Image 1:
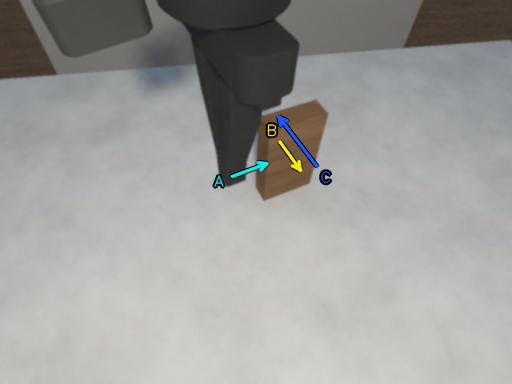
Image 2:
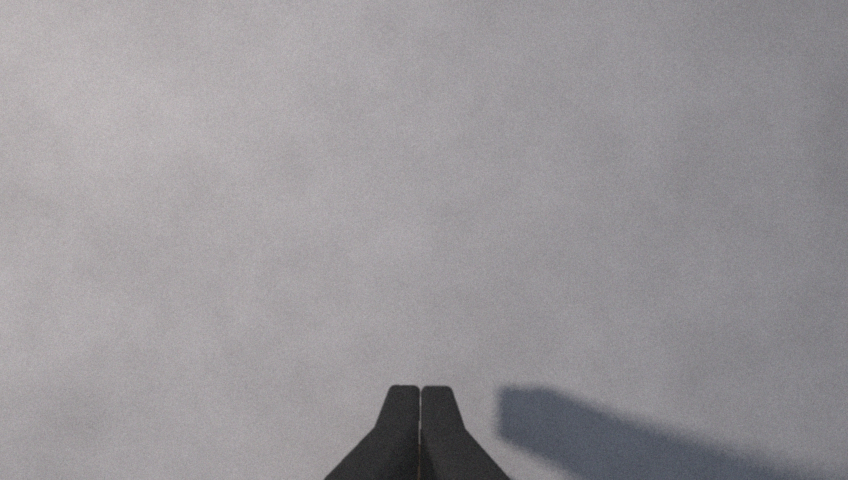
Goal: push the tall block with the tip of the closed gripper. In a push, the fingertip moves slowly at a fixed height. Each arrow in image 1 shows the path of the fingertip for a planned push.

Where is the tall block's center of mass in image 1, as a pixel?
[287, 154]

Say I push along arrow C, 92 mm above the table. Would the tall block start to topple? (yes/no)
yes
